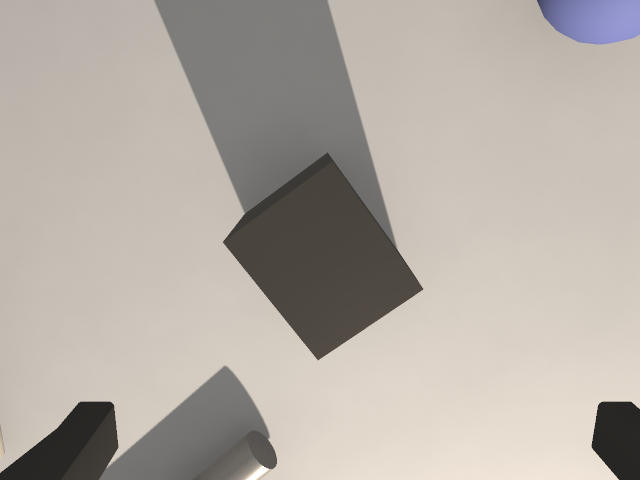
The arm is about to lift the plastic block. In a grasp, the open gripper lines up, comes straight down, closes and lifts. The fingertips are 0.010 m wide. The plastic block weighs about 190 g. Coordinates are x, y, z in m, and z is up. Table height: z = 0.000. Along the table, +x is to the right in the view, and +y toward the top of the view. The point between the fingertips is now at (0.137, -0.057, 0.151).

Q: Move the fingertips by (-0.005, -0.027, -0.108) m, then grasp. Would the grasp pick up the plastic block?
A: No.

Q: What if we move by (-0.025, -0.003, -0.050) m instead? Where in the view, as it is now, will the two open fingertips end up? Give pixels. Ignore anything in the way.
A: (102, 341) and (430, 342)

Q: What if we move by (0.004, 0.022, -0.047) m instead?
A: (182, 270) and (528, 271)

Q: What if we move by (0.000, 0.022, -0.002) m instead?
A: (110, 331) and (601, 332)
